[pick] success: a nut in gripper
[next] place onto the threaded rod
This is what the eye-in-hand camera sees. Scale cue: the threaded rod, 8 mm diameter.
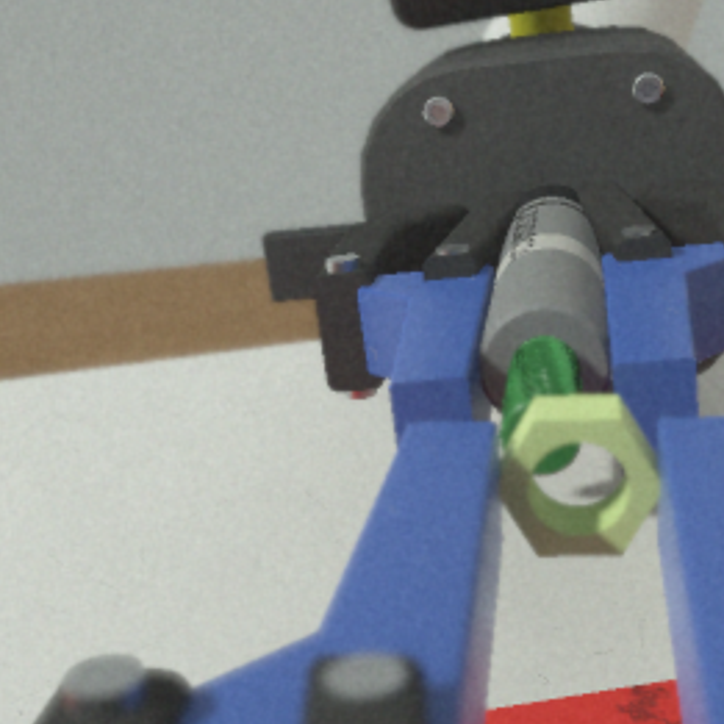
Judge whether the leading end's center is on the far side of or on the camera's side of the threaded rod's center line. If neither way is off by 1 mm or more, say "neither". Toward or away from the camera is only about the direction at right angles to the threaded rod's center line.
neither
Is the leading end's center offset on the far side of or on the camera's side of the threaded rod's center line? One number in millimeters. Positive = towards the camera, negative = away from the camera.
-0.8
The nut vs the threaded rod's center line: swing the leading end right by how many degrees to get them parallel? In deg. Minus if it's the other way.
0.0
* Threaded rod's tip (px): (541, 439)
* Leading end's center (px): (578, 461)
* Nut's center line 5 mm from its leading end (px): (578, 481)
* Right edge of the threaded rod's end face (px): (581, 439)
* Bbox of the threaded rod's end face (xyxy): [500, 400, 581, 476]
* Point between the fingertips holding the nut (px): (578, 483)
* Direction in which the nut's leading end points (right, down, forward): [0.09, -0.34, 0.94]
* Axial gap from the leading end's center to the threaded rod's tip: 3.5 mm
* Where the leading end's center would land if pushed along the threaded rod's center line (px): (577, 447)
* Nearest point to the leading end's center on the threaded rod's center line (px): (540, 452)
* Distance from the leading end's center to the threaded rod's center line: 3.6 mm
